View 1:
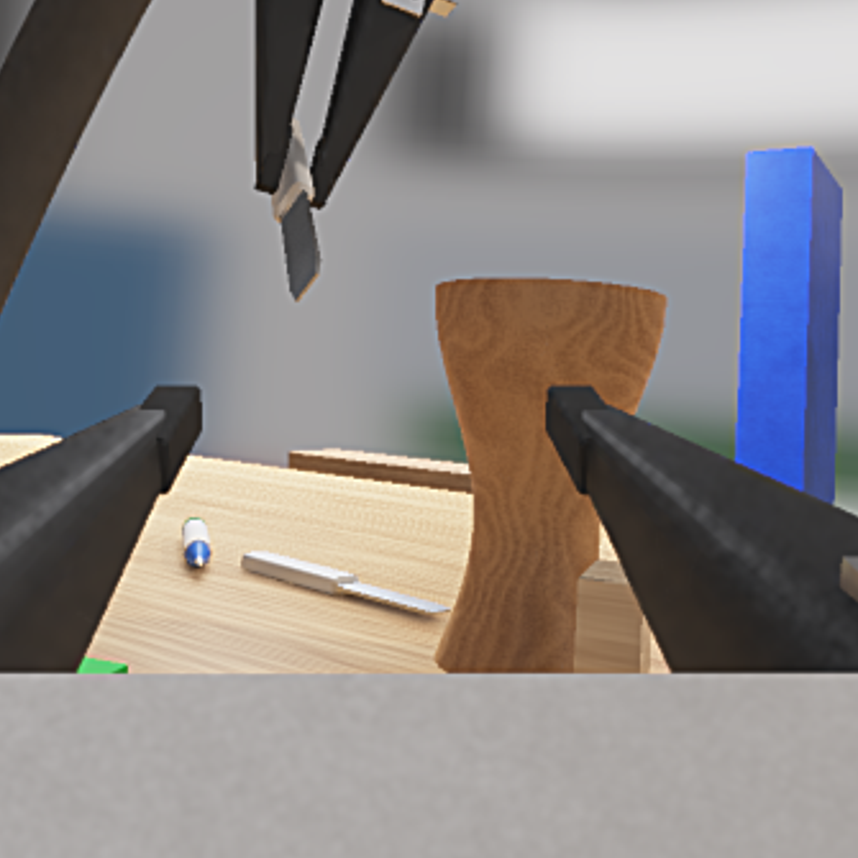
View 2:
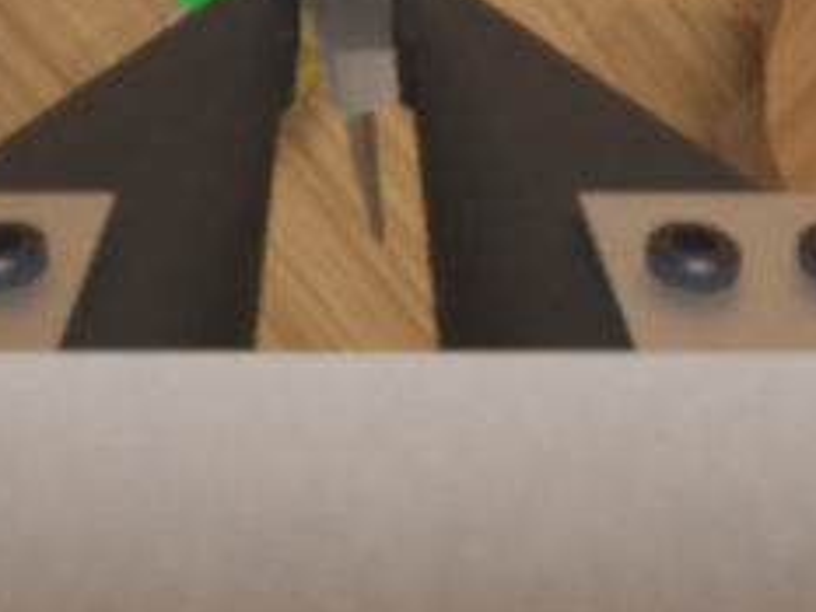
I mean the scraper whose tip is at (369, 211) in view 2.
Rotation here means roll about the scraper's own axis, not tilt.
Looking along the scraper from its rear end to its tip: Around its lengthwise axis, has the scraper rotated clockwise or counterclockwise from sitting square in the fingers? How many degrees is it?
15 degrees counterclockwise

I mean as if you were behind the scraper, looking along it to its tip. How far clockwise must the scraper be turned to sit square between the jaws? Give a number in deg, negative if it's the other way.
15

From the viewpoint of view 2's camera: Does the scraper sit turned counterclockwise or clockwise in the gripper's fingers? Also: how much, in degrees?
15 degrees counterclockwise
